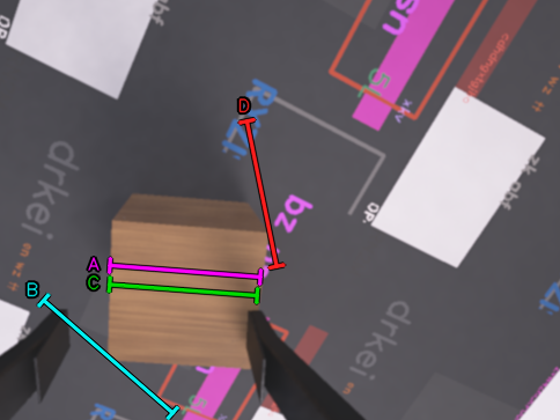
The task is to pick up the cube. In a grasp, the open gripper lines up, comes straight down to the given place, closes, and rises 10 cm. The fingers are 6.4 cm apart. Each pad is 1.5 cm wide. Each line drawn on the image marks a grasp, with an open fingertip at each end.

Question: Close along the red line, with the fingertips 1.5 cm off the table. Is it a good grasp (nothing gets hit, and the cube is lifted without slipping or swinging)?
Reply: No
